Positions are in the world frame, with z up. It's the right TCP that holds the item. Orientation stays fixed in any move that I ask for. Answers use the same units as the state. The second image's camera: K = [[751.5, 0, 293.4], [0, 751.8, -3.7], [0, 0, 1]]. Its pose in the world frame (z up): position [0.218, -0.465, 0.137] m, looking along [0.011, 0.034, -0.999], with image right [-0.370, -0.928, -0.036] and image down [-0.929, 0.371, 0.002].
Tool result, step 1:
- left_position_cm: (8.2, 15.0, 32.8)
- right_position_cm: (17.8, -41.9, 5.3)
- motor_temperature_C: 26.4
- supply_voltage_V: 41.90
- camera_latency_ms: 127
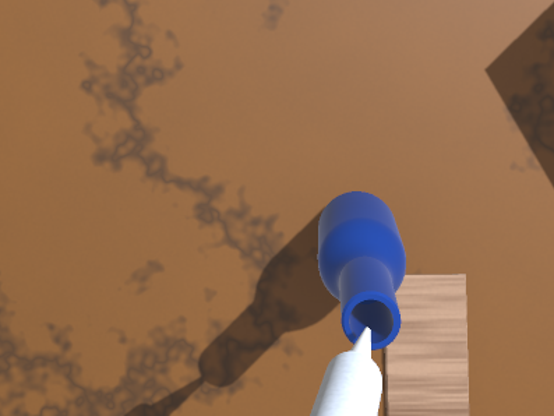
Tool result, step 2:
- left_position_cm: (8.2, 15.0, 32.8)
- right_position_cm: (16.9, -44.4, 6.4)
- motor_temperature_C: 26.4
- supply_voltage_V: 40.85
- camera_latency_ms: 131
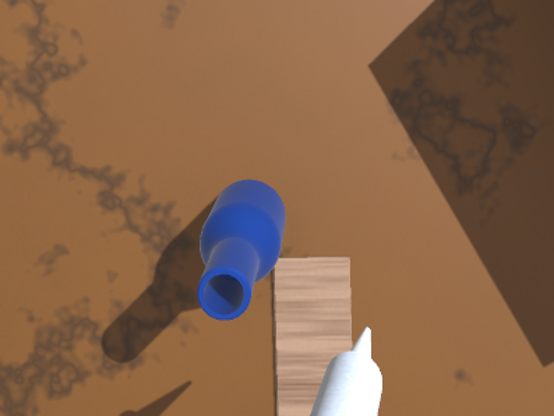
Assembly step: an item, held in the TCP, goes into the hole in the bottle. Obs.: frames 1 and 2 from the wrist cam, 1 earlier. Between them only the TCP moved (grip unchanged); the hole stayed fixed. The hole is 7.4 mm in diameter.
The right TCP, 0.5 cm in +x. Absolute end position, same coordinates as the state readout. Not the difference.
(17.4, -44.4, 6.4)
